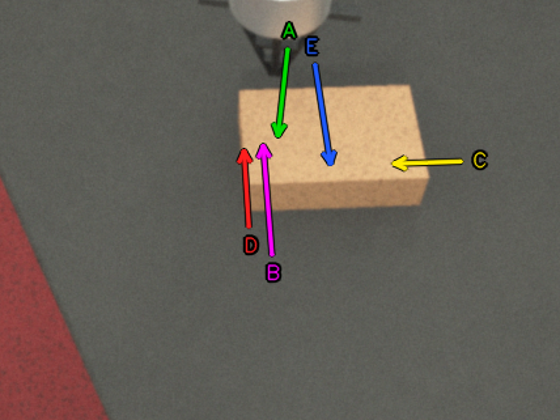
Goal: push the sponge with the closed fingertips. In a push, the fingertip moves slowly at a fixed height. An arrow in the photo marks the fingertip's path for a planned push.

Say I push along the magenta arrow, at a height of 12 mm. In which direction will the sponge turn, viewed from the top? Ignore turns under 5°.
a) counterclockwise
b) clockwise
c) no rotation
b

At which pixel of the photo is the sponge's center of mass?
[328, 147]

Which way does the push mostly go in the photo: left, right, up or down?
up

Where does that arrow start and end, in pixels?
From [271, 254] to [263, 145]
